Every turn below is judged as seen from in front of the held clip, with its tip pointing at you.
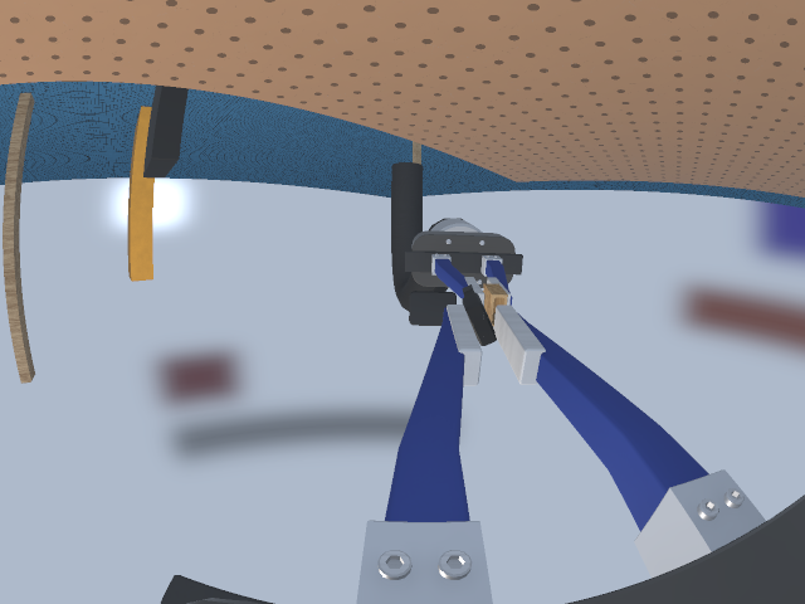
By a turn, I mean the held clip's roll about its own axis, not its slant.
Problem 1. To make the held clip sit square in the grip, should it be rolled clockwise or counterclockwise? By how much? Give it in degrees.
28.2° counterclockwise
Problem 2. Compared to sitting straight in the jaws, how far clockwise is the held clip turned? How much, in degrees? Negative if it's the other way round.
28.2
